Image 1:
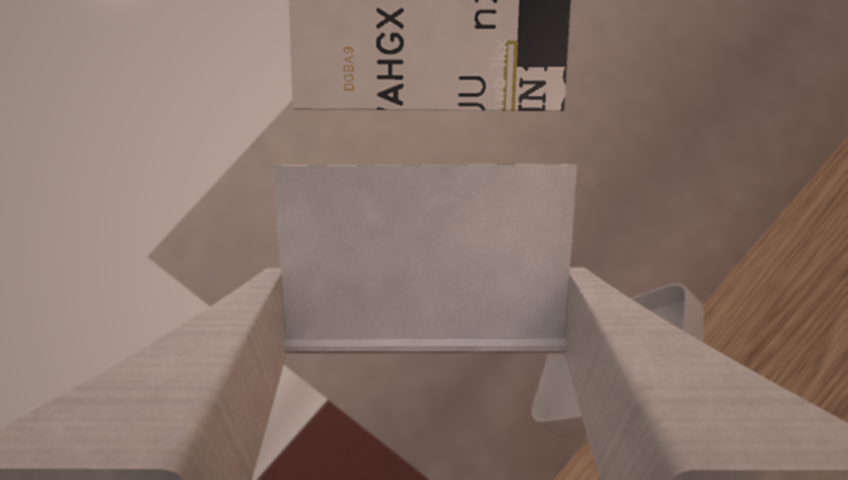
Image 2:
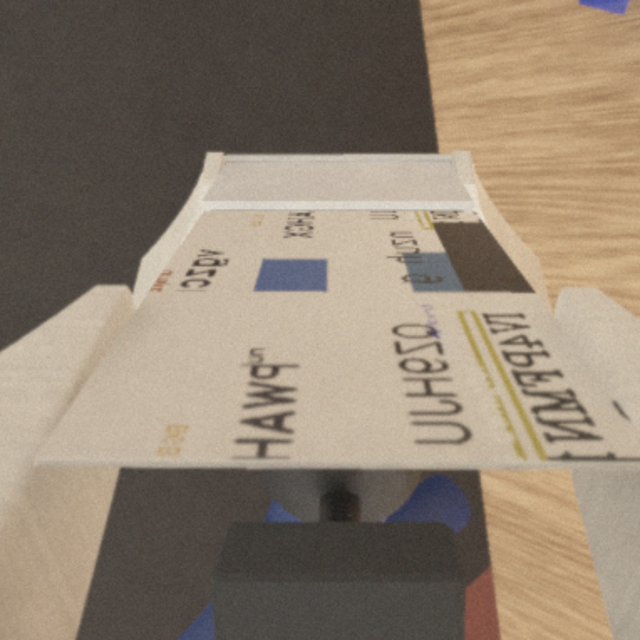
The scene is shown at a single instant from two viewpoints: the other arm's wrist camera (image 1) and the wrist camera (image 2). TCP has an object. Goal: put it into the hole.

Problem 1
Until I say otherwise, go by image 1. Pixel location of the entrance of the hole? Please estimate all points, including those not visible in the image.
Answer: (424, 165)
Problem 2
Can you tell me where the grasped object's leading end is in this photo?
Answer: (427, 110)
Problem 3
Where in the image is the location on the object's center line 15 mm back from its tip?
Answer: (428, 30)
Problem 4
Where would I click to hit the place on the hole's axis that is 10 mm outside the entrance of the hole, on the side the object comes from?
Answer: (424, 112)
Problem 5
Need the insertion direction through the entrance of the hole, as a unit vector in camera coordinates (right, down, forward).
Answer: [0.01, 0.98, 0.21]
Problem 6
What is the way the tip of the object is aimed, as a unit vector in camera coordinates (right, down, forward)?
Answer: [-0.01, 0.99, 0.16]
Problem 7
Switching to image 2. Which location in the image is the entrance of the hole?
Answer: (336, 213)
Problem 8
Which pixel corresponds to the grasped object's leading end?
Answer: (339, 213)
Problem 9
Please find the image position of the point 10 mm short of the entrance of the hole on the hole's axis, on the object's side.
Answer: (336, 227)
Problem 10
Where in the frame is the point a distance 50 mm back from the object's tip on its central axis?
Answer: (342, 307)
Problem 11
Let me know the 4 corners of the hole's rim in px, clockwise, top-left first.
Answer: (215, 210), (459, 209), (458, 215), (215, 216)
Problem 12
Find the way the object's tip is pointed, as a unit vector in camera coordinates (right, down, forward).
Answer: [0.01, -0.32, 0.95]
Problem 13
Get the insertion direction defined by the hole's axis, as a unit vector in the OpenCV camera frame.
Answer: [0.03, -0.37, 0.93]
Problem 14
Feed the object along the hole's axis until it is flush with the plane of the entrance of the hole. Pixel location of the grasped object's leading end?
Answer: (339, 198)
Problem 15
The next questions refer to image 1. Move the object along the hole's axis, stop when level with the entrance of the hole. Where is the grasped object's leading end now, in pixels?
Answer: (427, 164)
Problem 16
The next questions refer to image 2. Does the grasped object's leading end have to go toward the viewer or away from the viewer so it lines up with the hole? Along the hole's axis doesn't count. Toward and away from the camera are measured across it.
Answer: away
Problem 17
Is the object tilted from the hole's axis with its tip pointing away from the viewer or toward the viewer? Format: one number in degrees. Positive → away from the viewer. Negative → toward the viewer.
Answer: 2.9
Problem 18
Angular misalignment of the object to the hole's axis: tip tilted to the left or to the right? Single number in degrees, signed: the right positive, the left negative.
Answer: -0.8
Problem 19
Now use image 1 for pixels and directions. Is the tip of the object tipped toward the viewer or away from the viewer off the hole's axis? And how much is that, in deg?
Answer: toward, 2.9°
